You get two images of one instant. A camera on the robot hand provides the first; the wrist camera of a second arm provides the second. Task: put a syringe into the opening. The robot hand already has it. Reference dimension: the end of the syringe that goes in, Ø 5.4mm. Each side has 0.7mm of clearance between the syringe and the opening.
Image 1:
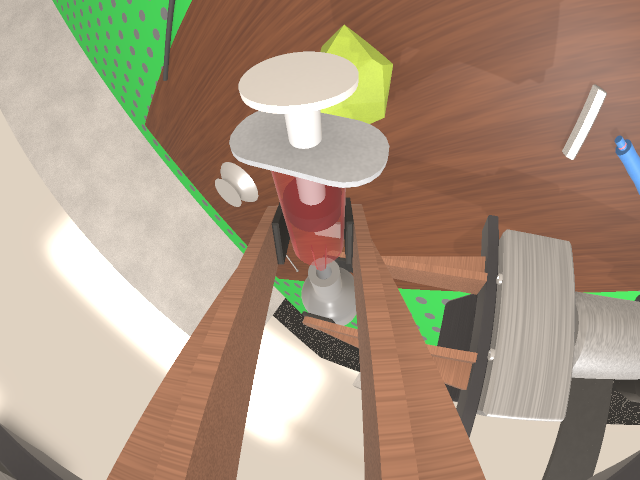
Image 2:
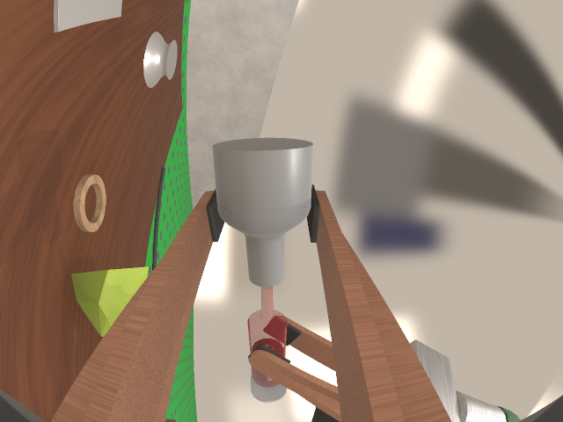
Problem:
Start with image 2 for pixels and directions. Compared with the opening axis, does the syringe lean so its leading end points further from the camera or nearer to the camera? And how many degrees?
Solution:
further, 4 deg
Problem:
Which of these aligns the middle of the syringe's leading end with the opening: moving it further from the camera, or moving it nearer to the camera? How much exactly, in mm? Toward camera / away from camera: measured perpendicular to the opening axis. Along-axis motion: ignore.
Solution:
nearer, 1 mm
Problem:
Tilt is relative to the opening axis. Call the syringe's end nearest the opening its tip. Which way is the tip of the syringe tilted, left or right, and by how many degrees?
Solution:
Right, 2 degrees
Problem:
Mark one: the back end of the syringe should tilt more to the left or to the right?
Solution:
right
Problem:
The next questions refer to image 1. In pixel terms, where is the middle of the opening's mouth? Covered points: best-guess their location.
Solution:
(323, 271)
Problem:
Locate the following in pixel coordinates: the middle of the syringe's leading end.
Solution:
(321, 265)
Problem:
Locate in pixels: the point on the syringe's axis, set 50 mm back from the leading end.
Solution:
(311, 184)
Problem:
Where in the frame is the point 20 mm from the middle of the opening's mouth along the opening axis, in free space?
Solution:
(317, 250)
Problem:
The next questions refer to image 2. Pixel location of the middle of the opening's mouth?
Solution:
(266, 275)
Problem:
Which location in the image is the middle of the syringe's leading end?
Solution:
(267, 286)
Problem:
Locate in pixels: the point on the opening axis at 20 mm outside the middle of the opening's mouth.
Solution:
(268, 312)
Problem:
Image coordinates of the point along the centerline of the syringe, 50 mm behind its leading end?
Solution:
(267, 361)
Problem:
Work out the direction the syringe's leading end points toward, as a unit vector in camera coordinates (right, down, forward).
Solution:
[0.02, -0.94, -0.33]
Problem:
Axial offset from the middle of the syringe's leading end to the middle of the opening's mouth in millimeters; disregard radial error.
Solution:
6 mm
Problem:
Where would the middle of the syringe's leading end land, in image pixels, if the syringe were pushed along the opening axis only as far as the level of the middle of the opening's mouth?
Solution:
(266, 274)
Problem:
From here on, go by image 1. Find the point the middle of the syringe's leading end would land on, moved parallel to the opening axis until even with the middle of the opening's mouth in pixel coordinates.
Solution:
(322, 271)
